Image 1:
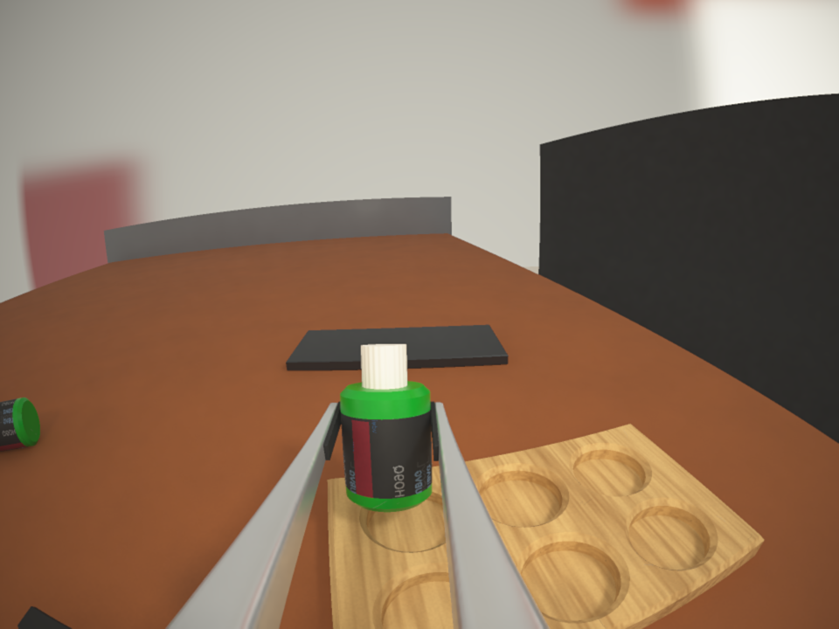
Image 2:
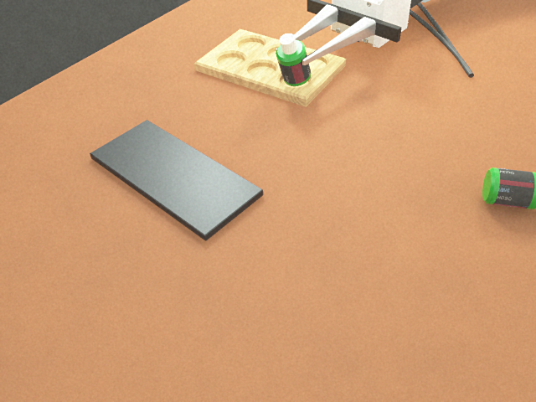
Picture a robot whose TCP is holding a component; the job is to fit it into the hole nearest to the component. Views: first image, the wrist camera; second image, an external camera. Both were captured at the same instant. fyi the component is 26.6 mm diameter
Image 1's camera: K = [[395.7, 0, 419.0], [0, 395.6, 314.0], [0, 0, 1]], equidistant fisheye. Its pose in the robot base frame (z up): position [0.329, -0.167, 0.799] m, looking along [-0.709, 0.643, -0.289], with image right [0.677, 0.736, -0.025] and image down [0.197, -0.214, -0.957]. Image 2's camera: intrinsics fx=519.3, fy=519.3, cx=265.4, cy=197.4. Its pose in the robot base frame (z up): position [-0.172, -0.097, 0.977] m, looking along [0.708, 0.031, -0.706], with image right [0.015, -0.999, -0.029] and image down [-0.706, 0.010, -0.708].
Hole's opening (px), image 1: (411, 513)
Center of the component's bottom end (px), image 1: (389, 496)
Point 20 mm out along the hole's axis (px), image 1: (408, 465)
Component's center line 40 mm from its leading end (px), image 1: (384, 370)
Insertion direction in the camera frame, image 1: [0.02, 0.96, 0.29]
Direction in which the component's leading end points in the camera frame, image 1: [0.02, 1.00, -0.03]
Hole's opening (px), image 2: (294, 78)
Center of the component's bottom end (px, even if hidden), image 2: (297, 77)
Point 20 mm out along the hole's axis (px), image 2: (294, 59)
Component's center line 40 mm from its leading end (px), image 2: (288, 45)
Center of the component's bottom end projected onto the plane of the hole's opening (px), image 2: (297, 81)
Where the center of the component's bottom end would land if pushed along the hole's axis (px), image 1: (390, 507)
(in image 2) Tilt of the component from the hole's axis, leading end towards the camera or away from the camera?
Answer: Away
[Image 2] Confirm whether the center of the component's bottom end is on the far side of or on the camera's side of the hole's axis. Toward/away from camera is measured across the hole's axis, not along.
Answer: Camera's side
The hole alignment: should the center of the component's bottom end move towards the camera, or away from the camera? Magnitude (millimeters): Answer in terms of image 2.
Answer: Away, 6.5 mm
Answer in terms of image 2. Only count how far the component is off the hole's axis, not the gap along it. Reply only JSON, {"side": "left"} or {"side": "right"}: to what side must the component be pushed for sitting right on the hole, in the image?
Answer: {"side": "left"}
